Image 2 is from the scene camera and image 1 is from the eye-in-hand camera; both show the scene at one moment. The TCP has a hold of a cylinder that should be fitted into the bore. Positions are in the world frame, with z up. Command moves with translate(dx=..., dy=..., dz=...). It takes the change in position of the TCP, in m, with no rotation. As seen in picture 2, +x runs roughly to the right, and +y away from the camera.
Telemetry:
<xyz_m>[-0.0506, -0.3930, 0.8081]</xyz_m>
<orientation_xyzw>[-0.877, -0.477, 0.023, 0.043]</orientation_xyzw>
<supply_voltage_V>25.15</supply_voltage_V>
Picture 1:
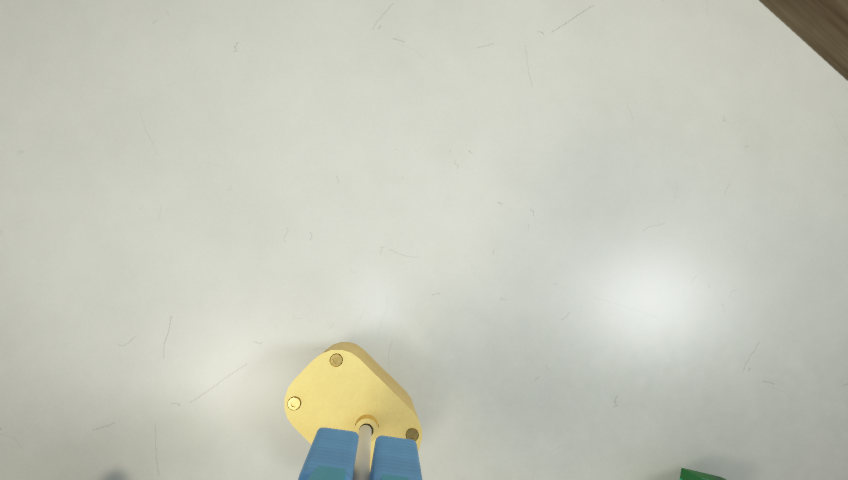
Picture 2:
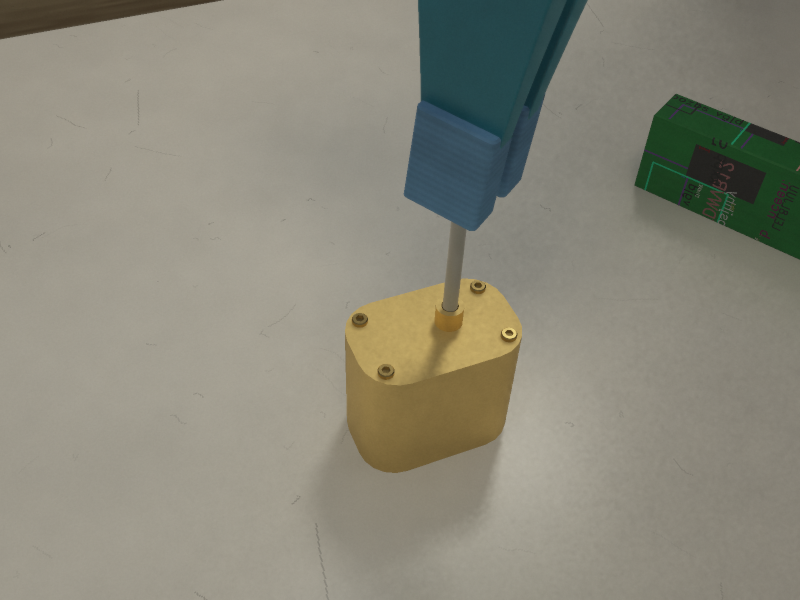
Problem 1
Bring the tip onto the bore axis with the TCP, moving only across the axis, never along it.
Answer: translate(dx=0.0000, dy=0.0003, dz=0.0000)
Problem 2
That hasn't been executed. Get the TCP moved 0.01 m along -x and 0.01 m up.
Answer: translate(dx=-0.0100, dy=0.0000, dz=0.0100)
